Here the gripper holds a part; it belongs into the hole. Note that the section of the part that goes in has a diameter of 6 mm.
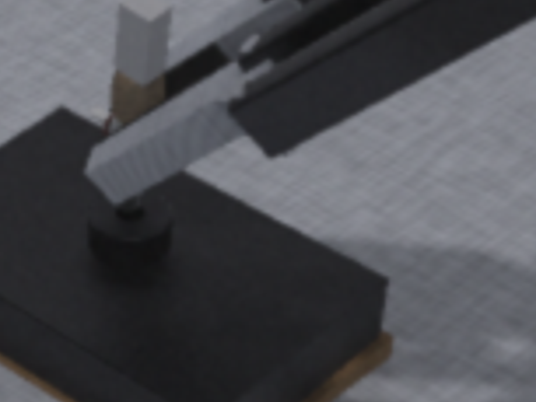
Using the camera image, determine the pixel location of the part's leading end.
(126, 202)

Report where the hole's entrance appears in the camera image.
(130, 212)

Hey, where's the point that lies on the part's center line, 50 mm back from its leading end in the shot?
(143, 29)

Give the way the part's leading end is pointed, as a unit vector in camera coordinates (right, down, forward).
[-0.01, 0.60, 0.80]

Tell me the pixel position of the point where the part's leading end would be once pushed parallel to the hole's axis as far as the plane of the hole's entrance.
(126, 207)

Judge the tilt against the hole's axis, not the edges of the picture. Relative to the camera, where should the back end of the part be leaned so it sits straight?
Away from the camera

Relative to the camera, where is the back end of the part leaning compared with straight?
Toward the camera

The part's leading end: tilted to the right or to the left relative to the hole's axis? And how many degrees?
Left, 3 degrees

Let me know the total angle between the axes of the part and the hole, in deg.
7 degrees
